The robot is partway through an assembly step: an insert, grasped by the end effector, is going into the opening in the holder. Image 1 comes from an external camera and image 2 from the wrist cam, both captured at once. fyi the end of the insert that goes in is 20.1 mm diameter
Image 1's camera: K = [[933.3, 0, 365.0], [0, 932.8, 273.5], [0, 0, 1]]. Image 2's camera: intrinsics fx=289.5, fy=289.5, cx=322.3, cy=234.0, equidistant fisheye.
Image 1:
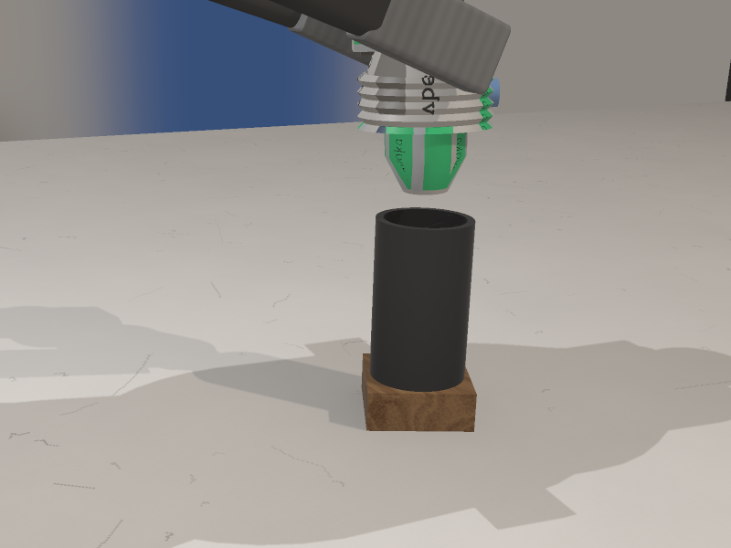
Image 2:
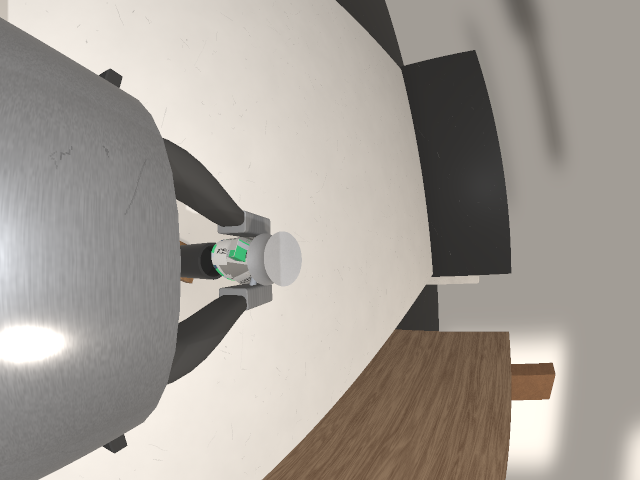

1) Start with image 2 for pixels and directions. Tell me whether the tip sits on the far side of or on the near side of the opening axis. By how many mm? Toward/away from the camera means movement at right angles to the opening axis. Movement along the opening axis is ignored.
0 mm

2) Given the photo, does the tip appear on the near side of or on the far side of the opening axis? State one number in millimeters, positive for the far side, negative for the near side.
0

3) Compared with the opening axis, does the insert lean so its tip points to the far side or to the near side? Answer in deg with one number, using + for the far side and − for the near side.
3

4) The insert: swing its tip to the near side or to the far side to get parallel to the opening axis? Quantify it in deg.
near side, 3°

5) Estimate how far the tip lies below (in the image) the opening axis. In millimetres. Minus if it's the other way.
0
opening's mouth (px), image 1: (425, 218)
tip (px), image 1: (425, 190)
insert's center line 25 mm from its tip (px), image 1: (425, 87)
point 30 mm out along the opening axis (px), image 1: (432, 96)
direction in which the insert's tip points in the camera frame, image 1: [0.01, 0.95, 0.30]
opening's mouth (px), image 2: (213, 261)
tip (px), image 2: (219, 260)
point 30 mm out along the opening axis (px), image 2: (242, 260)
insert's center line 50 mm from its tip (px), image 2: (272, 259)
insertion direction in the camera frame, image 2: [-0.84, 0.07, 0.54]
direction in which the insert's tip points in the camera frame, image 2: [-0.81, 0.08, 0.58]
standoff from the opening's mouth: 7 mm
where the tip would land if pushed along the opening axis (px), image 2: (213, 260)
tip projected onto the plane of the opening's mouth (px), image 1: (423, 218)
